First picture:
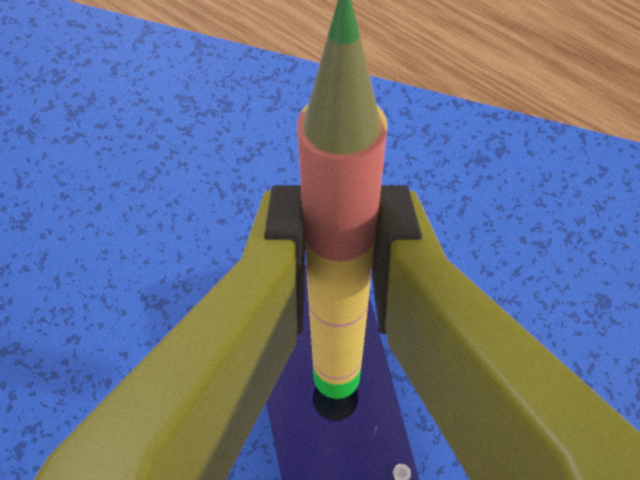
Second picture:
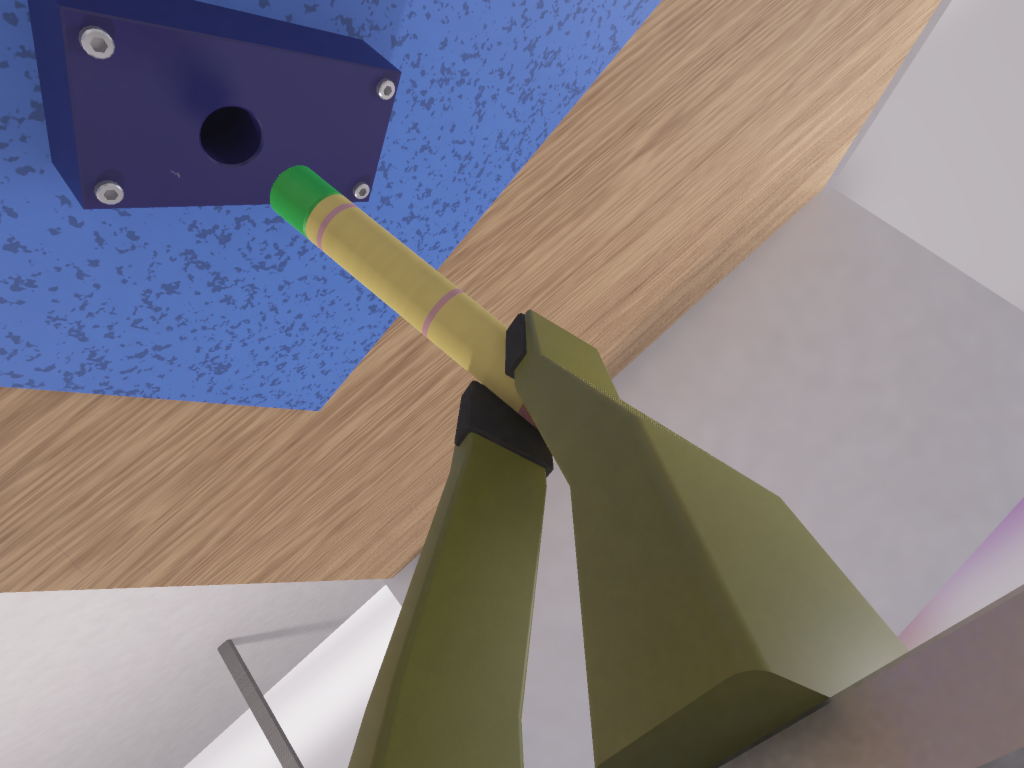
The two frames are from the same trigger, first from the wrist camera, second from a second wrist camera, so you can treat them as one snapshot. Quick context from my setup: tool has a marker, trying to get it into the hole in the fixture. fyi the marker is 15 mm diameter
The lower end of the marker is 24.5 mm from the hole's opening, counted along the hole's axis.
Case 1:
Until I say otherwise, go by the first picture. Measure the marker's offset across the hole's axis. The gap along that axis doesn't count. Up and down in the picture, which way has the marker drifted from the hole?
Up
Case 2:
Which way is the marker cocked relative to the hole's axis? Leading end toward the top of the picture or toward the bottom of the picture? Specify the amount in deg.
Down, 12.7°
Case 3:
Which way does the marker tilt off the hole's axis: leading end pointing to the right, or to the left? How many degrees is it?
Right, 0.9°
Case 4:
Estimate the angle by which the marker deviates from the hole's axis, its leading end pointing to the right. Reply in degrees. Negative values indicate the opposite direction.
0.9
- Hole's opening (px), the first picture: (335,396)
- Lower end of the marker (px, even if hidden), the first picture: (336,377)
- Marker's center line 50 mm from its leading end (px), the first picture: (338,309)
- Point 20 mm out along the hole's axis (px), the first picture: (336,390)
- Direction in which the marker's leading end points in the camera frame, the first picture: [0.02, 0.54, 0.84]
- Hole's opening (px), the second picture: (233,137)
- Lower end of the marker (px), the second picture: (290,188)
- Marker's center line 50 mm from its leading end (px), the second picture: (426,299)
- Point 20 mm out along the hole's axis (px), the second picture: (268,176)
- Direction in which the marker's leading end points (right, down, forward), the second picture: [-0.76, -0.63, 0.14]
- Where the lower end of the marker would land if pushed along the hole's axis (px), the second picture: (246,141)
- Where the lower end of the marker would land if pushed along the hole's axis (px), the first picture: (335,385)
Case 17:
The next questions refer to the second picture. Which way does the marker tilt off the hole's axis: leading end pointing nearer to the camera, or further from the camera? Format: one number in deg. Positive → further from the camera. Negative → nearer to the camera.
-10.5
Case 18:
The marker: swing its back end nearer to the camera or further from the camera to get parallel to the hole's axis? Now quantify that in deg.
Nearer, 10.5°
